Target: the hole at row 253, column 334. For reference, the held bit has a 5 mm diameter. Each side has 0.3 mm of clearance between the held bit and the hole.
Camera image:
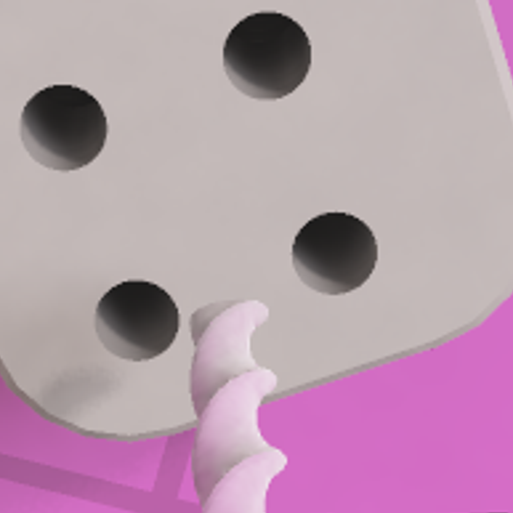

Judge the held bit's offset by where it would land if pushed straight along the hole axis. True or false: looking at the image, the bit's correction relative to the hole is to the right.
True

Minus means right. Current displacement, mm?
7.1 mm

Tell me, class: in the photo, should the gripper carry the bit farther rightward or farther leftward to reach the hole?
It should carry it farther rightward.
